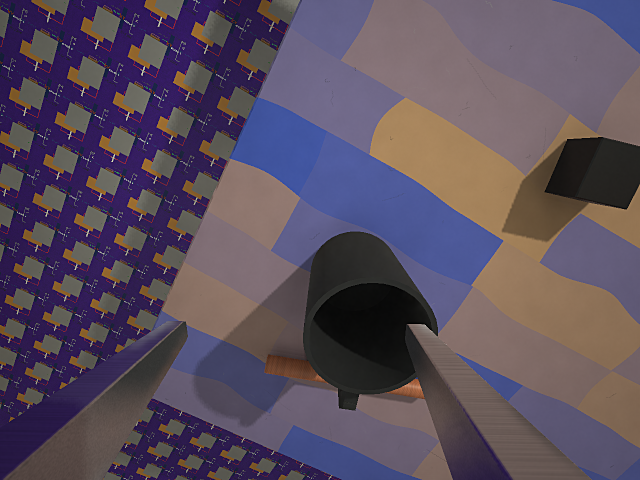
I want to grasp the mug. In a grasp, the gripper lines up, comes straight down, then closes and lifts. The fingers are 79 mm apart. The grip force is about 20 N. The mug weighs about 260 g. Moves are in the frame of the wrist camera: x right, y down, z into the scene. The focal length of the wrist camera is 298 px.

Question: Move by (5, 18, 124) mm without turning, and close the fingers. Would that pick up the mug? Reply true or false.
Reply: true
